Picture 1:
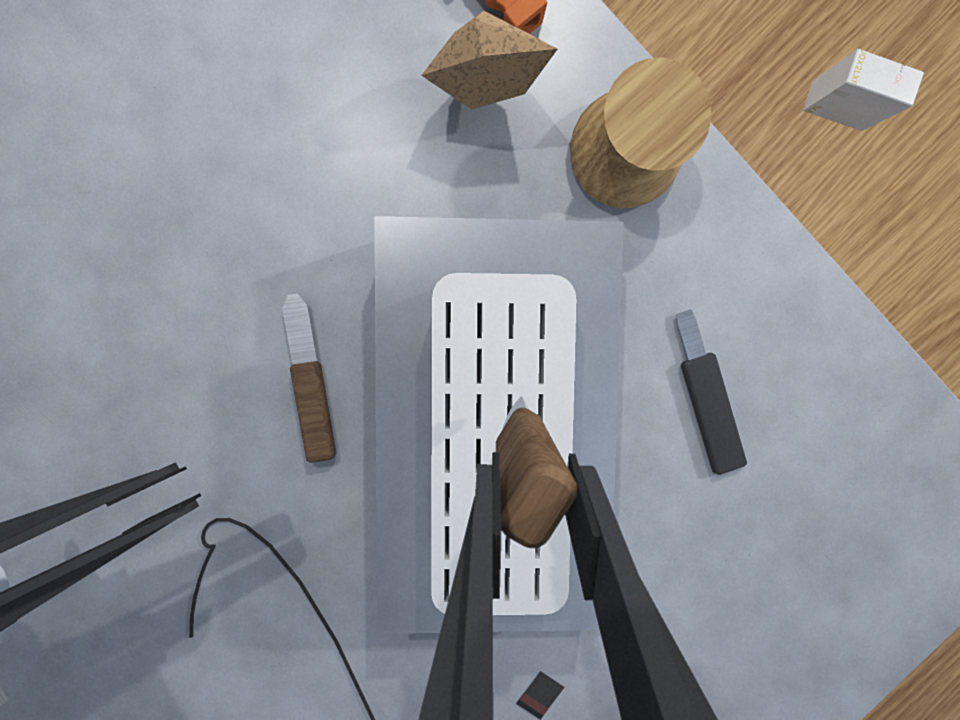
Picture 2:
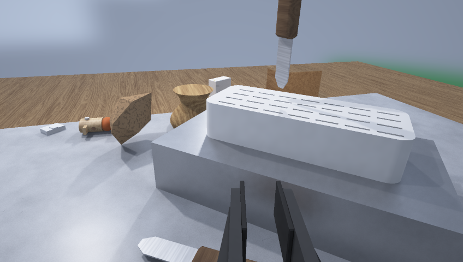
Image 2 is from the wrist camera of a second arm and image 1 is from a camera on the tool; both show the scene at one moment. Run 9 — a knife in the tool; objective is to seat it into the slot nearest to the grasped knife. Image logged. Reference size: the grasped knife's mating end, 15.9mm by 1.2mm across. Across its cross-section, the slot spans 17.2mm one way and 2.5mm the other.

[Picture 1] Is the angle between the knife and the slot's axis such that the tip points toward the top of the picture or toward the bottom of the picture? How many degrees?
Up, 1°
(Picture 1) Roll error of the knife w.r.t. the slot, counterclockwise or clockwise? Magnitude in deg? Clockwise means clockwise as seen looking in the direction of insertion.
Clockwise, 30°
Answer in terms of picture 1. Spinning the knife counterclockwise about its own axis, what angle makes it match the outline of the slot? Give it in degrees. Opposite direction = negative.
30
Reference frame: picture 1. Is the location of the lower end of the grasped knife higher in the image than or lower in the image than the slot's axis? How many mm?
Higher, 4 mm
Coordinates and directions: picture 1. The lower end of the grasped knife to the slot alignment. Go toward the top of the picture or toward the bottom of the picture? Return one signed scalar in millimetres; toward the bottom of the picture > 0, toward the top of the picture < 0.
4
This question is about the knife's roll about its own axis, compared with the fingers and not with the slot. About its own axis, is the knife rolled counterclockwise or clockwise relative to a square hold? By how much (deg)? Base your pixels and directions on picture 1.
Clockwise, 30°
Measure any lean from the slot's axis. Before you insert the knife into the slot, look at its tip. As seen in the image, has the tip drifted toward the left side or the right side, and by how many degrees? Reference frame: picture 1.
The right side, 3 degrees
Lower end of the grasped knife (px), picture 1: x=512, y=408
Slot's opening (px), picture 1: x=509, y=411
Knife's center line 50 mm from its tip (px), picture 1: x=519, y=436
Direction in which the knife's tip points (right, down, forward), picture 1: [0.01, -0.09, 1.00]
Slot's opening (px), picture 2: x=283, y=101
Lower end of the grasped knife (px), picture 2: x=280, y=87
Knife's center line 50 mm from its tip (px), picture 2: x=286, y=30
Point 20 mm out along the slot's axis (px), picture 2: x=285, y=80
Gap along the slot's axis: 13 mm
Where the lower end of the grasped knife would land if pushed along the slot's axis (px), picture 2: x=279, y=101
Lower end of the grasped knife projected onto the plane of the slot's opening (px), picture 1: x=509, y=403
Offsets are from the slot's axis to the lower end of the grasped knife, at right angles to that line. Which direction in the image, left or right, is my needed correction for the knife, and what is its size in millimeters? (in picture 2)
Right, 4 mm
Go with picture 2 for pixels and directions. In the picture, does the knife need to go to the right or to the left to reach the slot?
It needs to go to the right.
